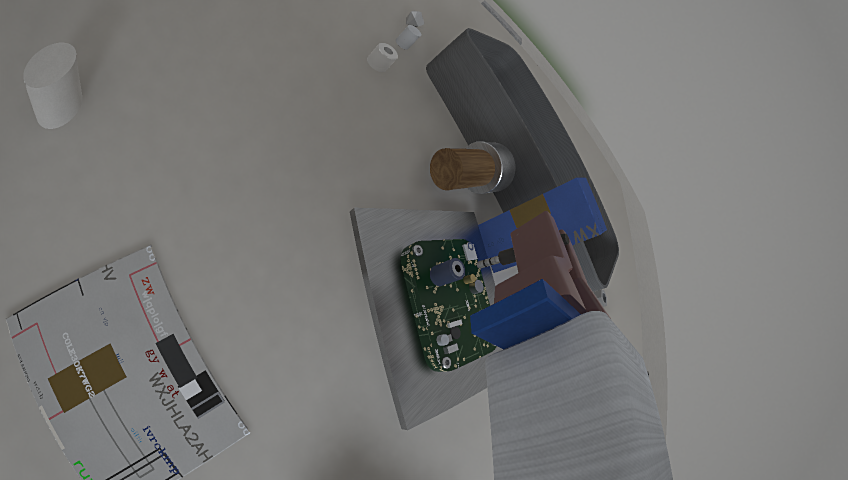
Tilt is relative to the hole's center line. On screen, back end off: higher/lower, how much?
Lower, 3°

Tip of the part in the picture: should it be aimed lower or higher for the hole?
lower

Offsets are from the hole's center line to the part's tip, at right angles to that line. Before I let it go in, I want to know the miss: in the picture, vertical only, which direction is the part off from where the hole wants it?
Down

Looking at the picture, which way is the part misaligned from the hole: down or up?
Down

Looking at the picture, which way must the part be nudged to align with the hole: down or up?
Up

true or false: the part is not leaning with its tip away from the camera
true
